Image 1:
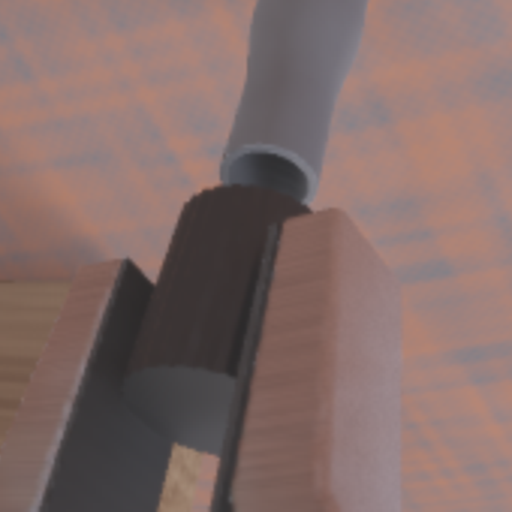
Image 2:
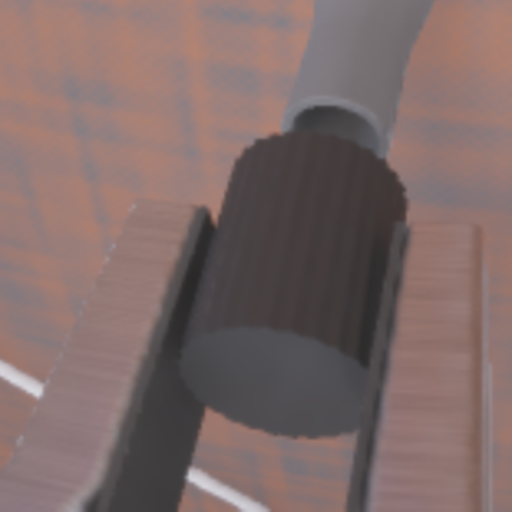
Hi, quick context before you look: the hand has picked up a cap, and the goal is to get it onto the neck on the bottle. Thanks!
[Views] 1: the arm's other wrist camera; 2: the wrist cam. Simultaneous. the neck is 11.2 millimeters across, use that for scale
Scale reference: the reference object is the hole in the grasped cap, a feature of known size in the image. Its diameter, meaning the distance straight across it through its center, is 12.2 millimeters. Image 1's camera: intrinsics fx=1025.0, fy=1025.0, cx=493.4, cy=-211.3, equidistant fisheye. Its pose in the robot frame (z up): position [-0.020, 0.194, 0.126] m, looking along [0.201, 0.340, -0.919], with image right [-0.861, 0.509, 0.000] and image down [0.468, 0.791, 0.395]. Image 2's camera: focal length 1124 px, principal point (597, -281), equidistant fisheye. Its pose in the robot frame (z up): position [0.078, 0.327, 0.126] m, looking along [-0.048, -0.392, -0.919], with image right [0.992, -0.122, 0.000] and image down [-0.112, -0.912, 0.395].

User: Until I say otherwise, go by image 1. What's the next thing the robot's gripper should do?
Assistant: It's lined up and straight, so guide it straight on.
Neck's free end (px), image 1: (268, 181)
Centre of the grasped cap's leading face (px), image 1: (257, 238)
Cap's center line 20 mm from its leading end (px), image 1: (216, 395)
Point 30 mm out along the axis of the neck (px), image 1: (215, 407)
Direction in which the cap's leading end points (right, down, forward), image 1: [0.03, -0.42, 0.91]
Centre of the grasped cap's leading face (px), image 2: (319, 193)
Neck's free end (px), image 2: (335, 138)
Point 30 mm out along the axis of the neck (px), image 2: (272, 386)
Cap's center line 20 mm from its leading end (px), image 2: (284, 364)
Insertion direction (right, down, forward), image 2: [0.00, -0.40, 0.92]
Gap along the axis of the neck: 8.1 mm
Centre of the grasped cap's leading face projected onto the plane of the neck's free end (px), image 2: (334, 134)
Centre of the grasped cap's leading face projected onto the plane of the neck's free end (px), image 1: (270, 184)

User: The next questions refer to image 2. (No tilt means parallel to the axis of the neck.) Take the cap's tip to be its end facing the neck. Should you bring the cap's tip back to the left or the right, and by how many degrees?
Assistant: The right, 2°
